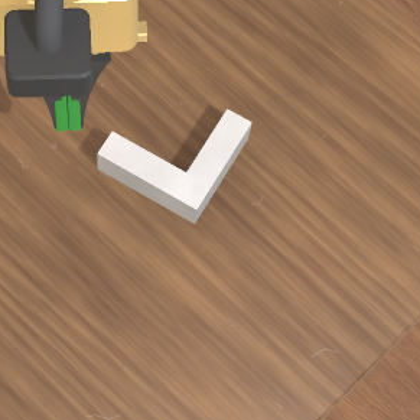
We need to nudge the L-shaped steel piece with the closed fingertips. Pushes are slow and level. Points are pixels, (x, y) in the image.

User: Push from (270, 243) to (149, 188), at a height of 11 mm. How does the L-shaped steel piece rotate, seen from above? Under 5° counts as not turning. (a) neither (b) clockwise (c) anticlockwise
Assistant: b

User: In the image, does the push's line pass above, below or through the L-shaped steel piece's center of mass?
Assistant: Below it

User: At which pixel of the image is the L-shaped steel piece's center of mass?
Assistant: (180, 168)

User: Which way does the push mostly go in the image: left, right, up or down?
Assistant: left
